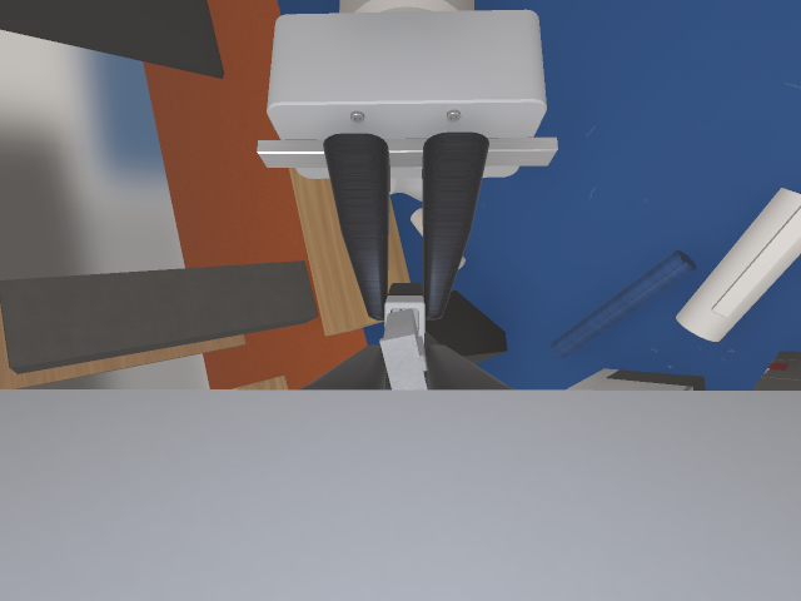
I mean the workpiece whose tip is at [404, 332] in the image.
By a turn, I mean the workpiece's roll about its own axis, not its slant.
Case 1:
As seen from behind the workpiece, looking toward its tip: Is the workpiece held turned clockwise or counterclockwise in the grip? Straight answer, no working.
Counterclockwise
